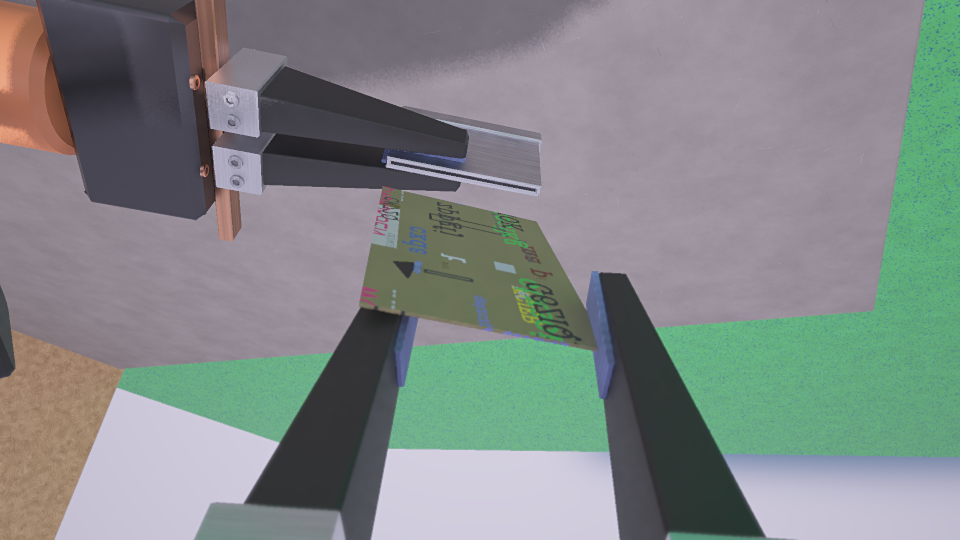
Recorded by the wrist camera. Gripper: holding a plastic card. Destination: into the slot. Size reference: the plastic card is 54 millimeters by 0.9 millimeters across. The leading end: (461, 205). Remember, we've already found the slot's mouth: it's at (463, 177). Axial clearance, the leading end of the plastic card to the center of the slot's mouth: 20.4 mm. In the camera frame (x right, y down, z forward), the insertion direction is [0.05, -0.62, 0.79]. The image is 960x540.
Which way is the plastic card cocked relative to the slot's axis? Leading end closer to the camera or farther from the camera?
Farther

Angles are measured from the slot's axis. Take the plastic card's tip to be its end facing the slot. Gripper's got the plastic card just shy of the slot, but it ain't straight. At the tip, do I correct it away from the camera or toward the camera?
Toward

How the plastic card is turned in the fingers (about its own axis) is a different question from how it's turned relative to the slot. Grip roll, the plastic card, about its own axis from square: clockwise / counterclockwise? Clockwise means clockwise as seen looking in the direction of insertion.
Clockwise

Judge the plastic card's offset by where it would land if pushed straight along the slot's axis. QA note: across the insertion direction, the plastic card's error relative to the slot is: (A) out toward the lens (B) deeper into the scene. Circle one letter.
A

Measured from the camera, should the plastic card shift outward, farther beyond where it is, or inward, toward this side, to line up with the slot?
Outward

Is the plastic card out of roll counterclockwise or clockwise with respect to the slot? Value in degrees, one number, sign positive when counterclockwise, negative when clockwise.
-5

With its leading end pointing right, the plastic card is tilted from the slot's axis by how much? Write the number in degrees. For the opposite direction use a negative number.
-6

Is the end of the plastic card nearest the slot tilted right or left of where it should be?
left

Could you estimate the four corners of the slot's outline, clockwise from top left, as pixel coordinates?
(393, 162), (533, 189), (532, 192), (393, 165)

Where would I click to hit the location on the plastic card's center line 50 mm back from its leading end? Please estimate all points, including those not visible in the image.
(473, 262)

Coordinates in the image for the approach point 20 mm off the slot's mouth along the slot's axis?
(459, 206)

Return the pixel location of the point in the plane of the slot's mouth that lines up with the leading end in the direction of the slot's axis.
(465, 175)
